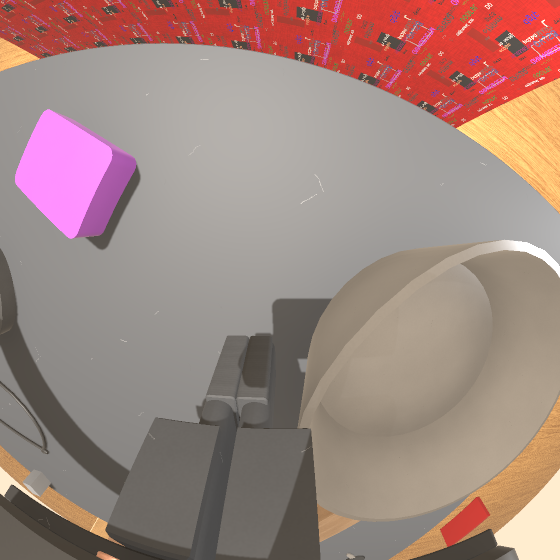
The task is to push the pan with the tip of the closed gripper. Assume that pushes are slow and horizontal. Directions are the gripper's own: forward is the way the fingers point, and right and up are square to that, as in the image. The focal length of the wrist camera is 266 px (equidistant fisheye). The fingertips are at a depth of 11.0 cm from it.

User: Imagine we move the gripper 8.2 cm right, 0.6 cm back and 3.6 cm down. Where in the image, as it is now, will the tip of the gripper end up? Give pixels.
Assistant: (412, 413)

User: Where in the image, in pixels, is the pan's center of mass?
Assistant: (424, 386)

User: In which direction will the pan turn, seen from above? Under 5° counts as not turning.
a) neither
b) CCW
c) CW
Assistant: b
